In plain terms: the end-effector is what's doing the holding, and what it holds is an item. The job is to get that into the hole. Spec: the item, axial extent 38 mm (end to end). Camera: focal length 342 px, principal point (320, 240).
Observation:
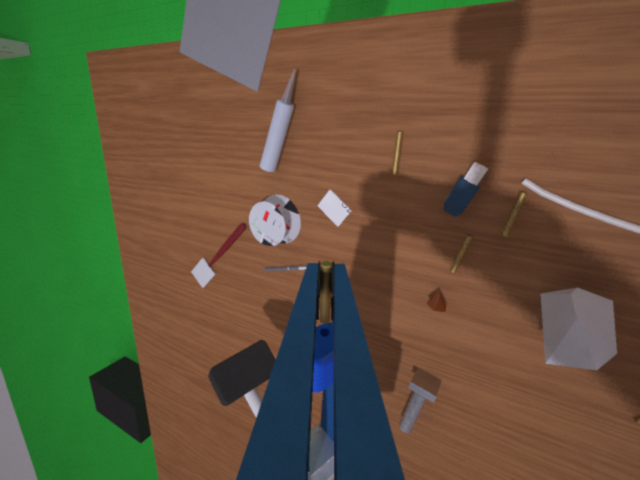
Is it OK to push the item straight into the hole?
Yes. It's lined up and straight, so guide it straight in.

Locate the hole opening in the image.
(324, 332)

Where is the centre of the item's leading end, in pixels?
(324, 321)

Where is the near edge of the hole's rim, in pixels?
(324, 336)

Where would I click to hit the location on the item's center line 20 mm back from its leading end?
(325, 292)

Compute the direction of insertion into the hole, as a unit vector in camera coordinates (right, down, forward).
[-0.01, 0.84, 0.54]

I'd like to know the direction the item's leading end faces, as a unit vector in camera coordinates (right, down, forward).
[-0.01, 0.84, 0.54]

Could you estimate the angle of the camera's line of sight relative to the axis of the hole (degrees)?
42

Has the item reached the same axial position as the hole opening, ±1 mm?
No

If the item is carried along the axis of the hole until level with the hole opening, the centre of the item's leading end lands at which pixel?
(324, 332)
